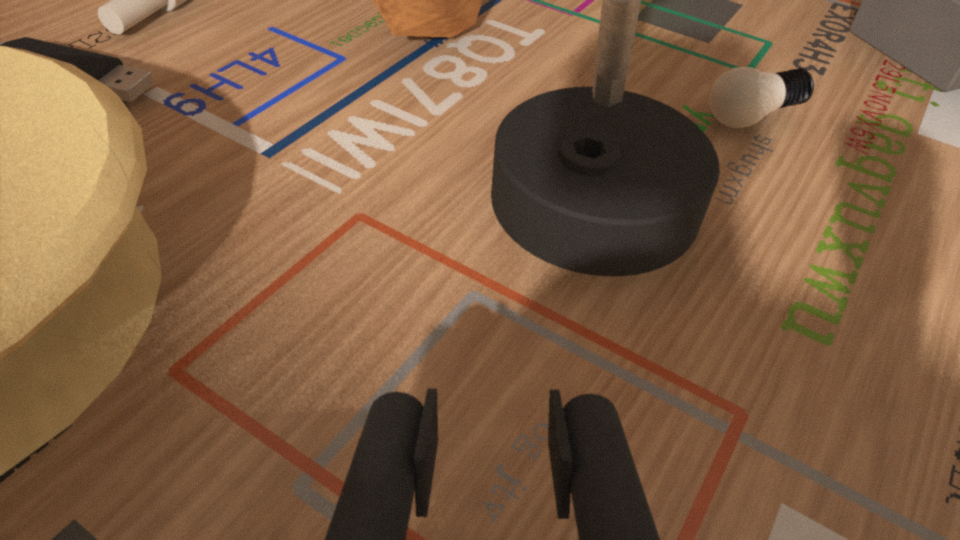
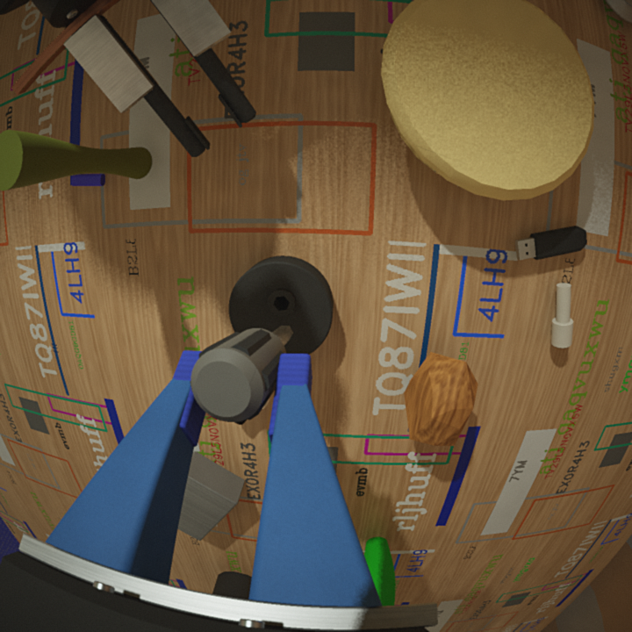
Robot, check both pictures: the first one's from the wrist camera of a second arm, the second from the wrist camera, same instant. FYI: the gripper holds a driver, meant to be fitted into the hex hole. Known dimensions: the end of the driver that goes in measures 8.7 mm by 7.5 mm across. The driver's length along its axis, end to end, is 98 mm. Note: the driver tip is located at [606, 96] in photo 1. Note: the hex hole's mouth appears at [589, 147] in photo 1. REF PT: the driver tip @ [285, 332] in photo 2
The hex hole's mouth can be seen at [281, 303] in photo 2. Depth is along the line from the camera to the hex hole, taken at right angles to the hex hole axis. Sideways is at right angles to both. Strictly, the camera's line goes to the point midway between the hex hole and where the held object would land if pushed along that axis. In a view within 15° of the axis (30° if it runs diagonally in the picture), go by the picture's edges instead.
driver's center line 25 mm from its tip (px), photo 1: [618, 18]
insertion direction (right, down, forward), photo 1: [-0.05, 0.68, 0.73]
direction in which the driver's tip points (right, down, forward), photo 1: [0.04, 0.53, 0.85]
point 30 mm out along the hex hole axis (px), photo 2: [270, 322]
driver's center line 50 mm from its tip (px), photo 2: [263, 352]
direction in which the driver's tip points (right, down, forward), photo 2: [0.10, -0.13, 0.99]
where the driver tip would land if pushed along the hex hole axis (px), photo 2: [287, 327]
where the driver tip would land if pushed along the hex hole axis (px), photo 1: [602, 118]
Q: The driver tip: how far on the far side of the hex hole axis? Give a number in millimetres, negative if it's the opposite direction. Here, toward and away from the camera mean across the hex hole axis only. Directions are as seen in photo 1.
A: 14
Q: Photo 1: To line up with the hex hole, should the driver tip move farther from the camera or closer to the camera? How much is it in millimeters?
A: closer, 14 mm
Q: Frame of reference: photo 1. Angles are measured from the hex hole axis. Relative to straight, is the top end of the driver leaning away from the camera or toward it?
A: It leans 12 degrees toward the camera.
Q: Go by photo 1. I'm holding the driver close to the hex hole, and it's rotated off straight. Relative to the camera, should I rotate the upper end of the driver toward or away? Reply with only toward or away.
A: away
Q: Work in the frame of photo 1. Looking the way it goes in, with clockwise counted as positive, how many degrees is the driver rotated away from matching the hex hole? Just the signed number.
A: +8
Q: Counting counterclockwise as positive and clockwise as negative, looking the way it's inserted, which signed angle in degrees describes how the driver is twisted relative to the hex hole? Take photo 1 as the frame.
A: -8°
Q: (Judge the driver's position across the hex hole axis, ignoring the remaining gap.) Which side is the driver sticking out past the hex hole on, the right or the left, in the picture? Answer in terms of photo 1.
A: right
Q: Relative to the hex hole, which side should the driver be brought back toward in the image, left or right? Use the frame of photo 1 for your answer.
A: Left
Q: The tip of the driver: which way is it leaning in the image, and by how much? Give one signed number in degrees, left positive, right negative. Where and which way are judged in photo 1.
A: -2°
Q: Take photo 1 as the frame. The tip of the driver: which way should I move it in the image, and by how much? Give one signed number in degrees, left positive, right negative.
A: 2°
